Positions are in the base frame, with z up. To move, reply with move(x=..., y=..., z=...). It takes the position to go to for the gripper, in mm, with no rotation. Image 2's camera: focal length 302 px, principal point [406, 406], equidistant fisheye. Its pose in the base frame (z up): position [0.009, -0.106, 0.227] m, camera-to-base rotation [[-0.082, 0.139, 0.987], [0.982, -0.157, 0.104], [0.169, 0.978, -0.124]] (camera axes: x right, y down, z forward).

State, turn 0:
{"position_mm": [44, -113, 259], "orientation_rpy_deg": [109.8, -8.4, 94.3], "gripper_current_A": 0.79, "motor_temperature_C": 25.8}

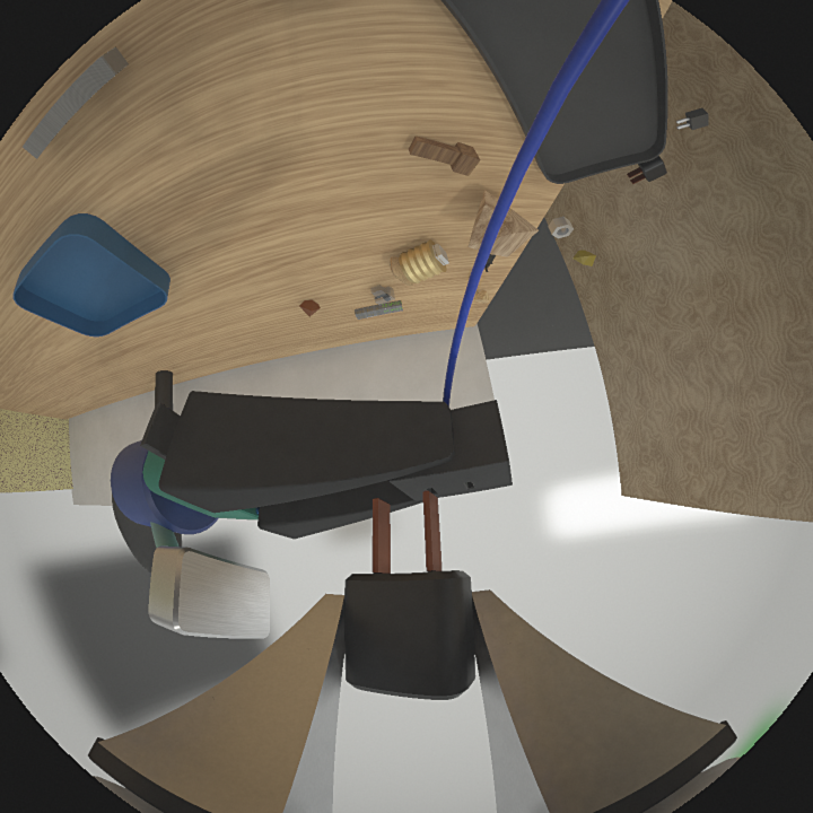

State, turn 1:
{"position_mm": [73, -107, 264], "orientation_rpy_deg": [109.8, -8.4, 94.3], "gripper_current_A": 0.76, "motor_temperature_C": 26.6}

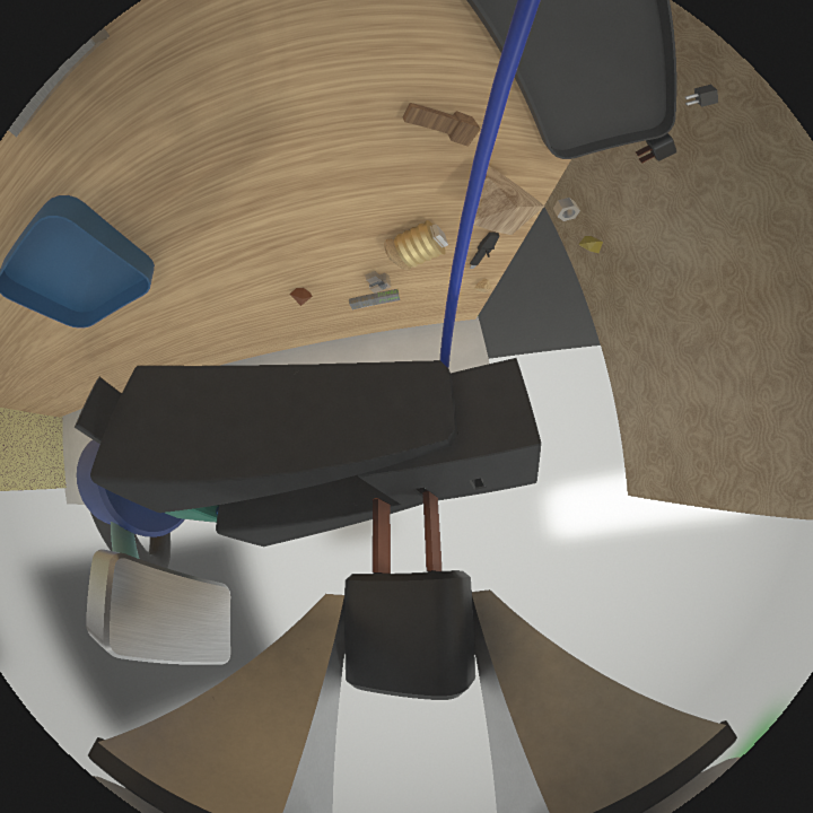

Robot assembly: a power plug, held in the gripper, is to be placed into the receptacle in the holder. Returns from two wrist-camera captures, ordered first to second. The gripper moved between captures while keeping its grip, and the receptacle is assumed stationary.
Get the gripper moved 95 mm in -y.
move(x=73, y=-202, z=264)
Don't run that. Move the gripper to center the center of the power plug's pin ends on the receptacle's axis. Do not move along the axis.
move(x=68, y=-97, z=263)
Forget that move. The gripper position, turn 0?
[44, -113, 259]
